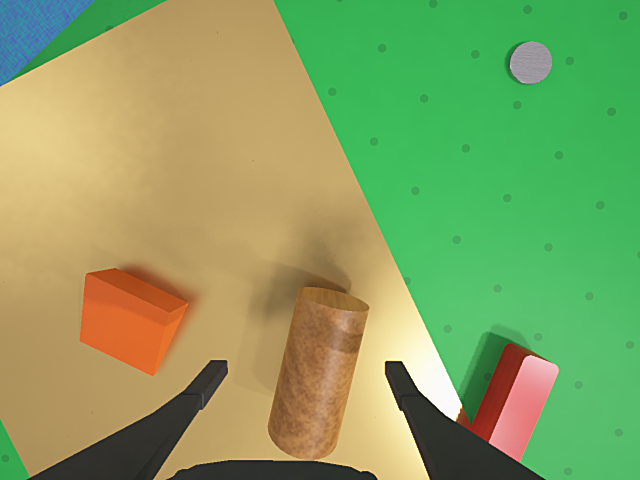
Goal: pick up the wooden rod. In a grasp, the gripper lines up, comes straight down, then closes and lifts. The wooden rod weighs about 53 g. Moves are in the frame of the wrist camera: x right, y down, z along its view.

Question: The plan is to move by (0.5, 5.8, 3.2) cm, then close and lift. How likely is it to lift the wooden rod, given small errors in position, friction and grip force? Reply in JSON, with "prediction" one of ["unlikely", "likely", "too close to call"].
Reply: {"prediction": "unlikely"}

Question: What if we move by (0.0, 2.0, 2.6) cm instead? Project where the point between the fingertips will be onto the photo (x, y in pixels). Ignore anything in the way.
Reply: (308, 381)

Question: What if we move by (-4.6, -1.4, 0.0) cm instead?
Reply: (208, 336)

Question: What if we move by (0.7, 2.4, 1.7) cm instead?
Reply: (320, 398)
